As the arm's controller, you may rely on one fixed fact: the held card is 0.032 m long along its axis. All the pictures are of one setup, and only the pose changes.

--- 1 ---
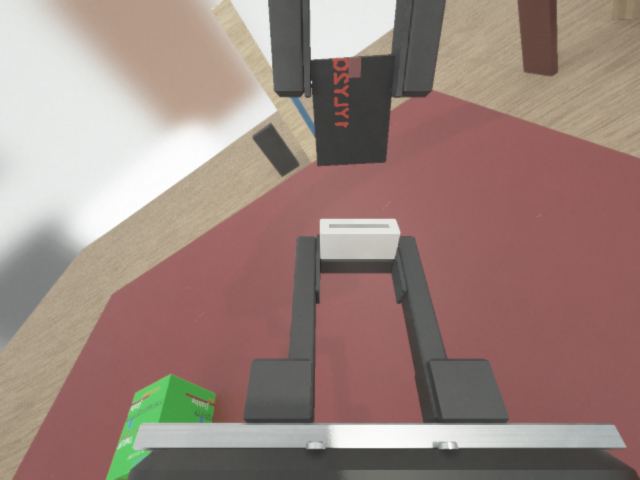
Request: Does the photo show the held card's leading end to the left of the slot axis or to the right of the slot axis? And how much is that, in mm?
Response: 5.0 mm left
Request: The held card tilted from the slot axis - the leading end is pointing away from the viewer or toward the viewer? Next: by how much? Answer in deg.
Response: 1° toward
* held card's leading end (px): (351, 163)
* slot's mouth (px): (359, 226)
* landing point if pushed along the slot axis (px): (346, 225)
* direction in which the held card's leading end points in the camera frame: [0.06, 0.79, 0.61]

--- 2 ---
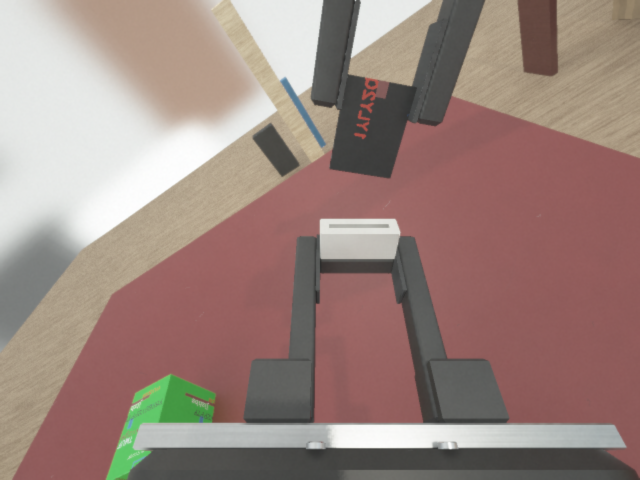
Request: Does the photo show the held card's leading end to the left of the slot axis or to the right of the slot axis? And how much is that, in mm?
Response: 1.8 mm left
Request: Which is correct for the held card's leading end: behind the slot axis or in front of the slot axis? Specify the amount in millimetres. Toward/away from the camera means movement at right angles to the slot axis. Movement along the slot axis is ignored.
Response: 7.2 mm behind
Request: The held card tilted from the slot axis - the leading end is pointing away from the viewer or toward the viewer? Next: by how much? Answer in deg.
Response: 10° toward
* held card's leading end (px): (359, 173)
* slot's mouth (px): (359, 226)
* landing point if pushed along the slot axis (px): (355, 215)
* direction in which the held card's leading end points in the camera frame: [-0.16, 0.86, 0.49]

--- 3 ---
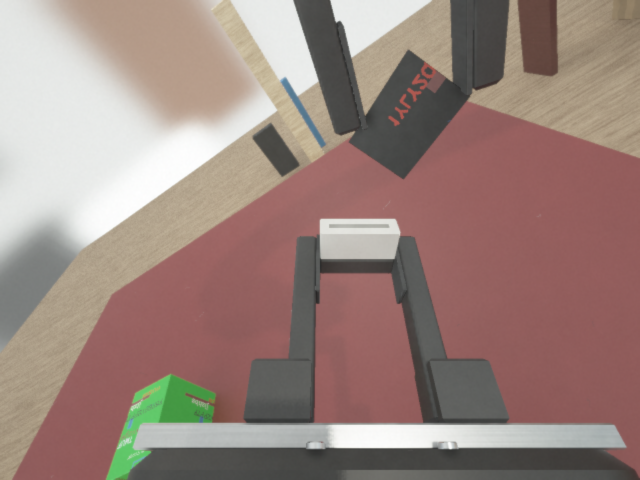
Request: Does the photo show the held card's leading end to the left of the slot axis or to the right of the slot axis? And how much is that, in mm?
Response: 3.6 mm right
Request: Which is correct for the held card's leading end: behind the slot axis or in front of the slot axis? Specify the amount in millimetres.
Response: 3.8 mm behind
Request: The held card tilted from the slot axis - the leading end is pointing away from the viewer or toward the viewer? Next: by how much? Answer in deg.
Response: 12° toward
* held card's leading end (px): (376, 160)
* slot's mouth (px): (359, 226)
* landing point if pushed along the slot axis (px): (368, 221)
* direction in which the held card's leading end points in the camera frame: [-0.51, 0.72, 0.47]

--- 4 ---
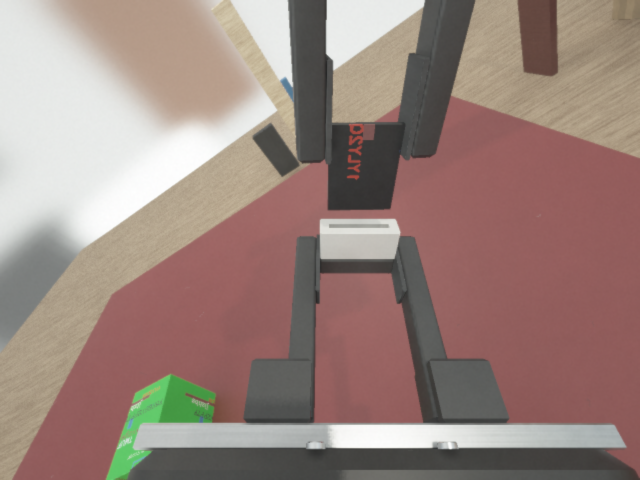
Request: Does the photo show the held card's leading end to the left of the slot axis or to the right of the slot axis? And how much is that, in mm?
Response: 0.8 mm left
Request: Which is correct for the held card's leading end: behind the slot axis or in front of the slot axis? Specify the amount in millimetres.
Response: 2.1 mm in front
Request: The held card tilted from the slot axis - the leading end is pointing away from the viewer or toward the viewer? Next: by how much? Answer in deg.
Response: 1° toward
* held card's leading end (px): (358, 208)
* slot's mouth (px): (359, 226)
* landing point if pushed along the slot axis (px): (356, 229)
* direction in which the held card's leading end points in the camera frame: [0.00, 0.79, 0.62]

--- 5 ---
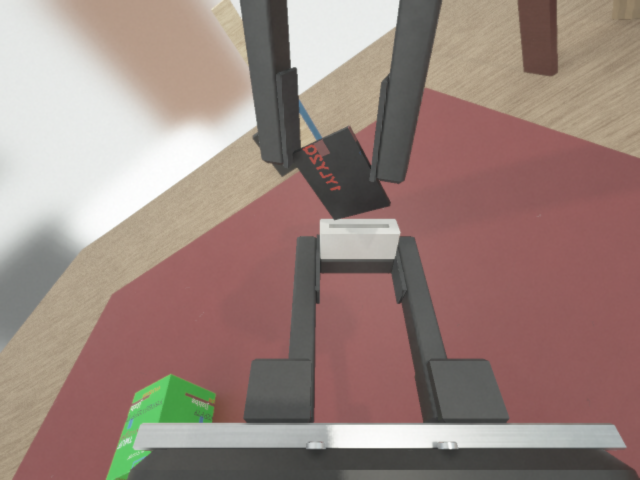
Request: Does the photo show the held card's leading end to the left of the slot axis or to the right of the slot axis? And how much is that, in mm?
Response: 0.3 mm right
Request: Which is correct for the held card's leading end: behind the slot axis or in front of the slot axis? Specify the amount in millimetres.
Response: 3.0 mm in front
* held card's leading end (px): (361, 212)
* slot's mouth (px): (359, 226)
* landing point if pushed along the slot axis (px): (359, 230)
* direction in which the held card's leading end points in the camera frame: [0.52, 0.68, 0.52]

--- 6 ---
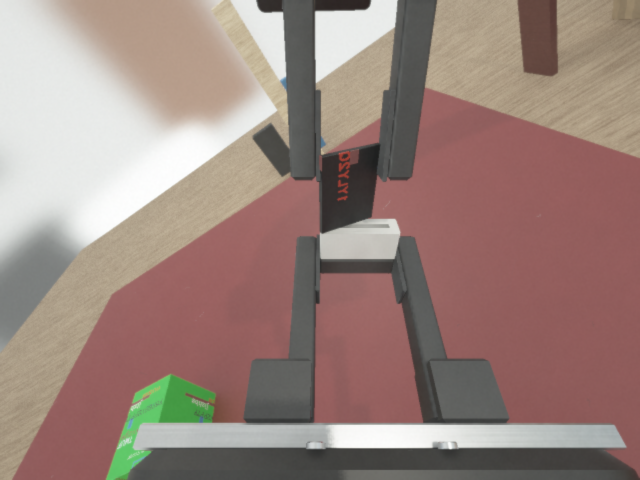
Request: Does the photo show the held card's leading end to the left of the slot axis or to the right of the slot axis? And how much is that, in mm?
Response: 5.3 mm left
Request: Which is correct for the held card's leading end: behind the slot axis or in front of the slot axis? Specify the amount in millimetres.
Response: 0.2 mm behind
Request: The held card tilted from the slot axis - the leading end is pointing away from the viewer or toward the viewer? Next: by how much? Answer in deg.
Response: 0°
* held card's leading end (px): (346, 224)
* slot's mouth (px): (359, 226)
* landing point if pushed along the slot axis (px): (346, 224)
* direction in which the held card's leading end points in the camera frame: [0.00, 0.78, 0.62]

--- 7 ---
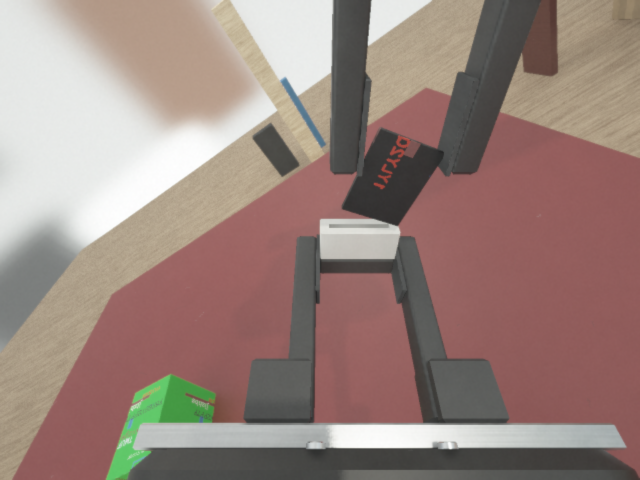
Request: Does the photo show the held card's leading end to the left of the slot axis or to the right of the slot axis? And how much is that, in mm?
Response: 3.8 mm right
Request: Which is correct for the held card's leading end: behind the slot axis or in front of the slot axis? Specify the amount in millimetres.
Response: 2.0 mm in front
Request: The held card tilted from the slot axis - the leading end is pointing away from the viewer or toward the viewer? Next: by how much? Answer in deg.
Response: 4° toward
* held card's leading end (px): (369, 216)
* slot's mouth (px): (359, 226)
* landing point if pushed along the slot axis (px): (368, 230)
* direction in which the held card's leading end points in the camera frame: [-0.34, 0.74, 0.59]

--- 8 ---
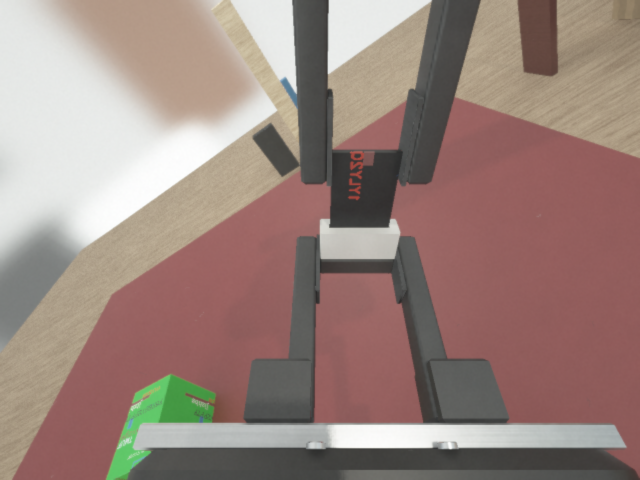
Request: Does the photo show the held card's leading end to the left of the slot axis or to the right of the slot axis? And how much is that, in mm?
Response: 0.0 mm
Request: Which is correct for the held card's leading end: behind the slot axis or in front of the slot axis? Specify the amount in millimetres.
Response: 0.0 mm
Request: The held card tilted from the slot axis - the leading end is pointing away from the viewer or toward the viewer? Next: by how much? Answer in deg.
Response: 0°
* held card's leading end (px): (359, 225)
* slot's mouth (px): (359, 226)
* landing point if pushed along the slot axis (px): (359, 226)
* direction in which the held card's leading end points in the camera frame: [0.00, 0.78, 0.62]
